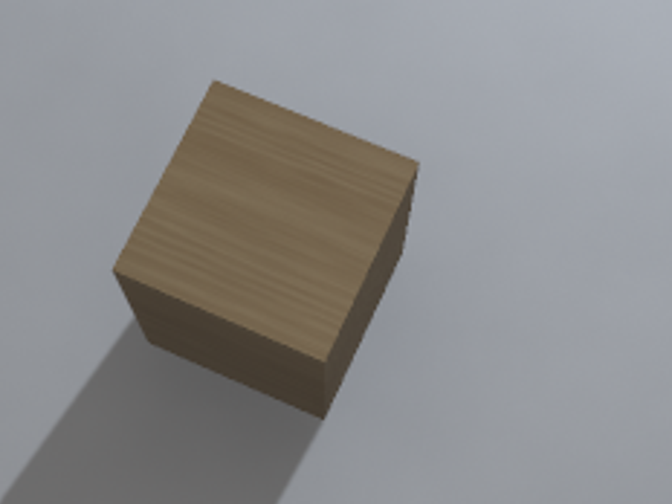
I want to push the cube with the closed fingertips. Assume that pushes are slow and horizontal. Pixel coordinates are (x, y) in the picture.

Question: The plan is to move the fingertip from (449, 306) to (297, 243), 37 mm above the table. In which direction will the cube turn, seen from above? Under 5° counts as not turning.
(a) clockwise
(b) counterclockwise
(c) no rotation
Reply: c
